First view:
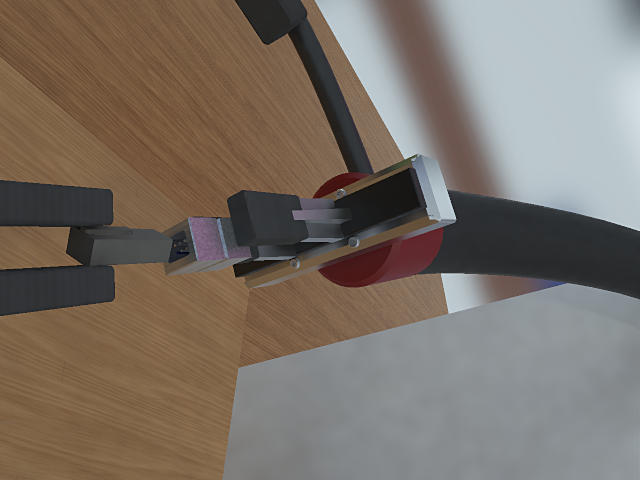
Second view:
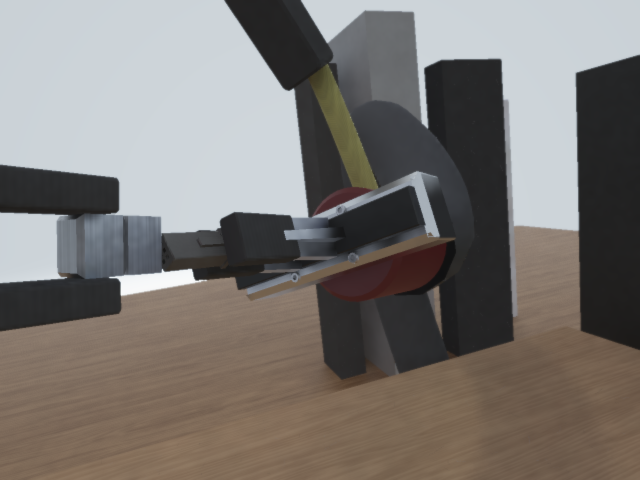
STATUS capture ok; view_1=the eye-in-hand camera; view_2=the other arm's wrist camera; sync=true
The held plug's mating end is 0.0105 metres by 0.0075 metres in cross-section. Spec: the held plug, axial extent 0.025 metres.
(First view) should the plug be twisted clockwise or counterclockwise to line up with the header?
counterclockwise
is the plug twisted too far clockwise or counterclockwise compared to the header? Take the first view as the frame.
clockwise
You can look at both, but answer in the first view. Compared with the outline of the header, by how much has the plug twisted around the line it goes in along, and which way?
Clockwise, 36.4°.
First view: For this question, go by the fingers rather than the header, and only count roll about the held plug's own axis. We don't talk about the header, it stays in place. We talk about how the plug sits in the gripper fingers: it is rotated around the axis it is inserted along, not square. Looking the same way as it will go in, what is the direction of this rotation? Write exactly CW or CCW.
CW
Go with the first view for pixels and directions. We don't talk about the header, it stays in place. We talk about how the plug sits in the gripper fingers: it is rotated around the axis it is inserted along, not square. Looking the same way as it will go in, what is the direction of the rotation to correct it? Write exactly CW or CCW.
CCW
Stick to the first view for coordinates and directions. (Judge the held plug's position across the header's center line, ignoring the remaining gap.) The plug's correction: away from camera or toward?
Toward the camera.
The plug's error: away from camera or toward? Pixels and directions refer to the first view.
Away from the camera.
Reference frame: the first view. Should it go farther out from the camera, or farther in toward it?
Farther in toward the camera, 2.8 mm.
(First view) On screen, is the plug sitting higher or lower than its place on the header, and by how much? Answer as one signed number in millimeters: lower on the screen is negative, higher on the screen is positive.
+0.7 mm
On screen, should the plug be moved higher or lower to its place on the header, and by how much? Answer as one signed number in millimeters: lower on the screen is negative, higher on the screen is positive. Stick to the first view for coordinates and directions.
-0.7 mm
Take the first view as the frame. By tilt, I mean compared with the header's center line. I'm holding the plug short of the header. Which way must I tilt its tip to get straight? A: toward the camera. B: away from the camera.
A
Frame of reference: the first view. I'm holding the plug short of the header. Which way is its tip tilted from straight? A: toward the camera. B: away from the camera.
B
